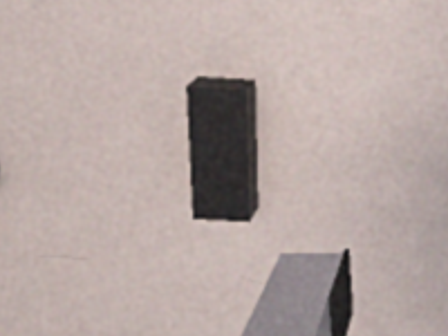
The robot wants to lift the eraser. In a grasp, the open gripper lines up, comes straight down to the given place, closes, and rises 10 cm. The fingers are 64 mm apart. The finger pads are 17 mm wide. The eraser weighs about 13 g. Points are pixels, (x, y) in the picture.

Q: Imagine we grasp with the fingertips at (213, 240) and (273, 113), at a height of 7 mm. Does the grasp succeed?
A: No.
